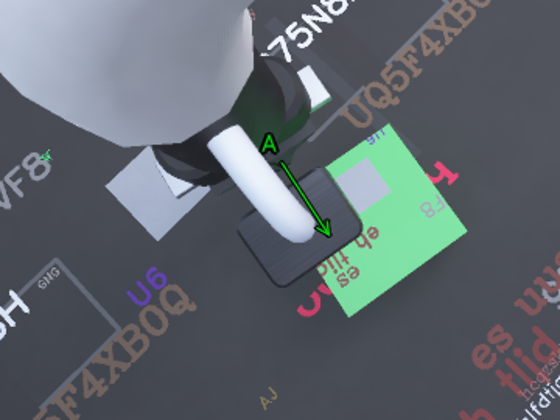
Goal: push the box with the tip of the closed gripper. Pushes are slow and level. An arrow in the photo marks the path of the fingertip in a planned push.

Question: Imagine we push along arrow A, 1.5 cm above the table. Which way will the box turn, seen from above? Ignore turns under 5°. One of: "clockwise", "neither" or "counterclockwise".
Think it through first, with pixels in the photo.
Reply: The push goes from [281, 162] to [328, 234].
In the photo, it goes mostly down.
The center of mass is at [371, 220].
The push's line passes left of the center of mass.
Pushing down, left of the center of mass, turns it counterclockwise.
Answer: counterclockwise
